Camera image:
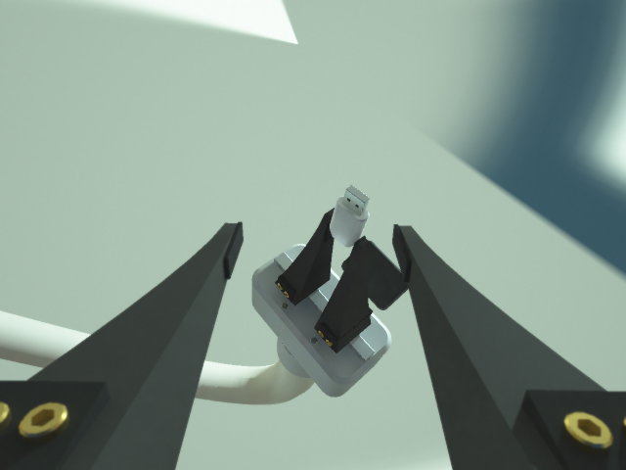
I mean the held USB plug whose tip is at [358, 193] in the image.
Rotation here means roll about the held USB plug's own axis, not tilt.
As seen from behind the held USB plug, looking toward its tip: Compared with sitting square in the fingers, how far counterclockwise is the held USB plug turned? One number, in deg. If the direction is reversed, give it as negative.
-8
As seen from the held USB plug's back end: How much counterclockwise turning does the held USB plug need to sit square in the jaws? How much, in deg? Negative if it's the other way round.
+8
